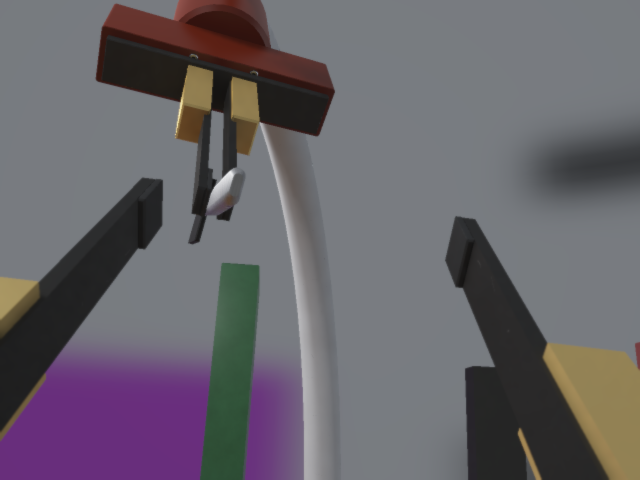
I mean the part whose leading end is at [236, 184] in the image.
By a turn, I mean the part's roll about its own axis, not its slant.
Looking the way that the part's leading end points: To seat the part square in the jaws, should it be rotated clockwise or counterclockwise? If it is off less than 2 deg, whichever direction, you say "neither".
clockwise
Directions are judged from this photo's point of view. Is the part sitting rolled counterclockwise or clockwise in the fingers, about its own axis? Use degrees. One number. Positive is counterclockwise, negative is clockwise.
-5
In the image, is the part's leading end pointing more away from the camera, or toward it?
toward
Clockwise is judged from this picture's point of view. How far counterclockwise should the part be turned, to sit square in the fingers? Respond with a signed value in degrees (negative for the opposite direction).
+5
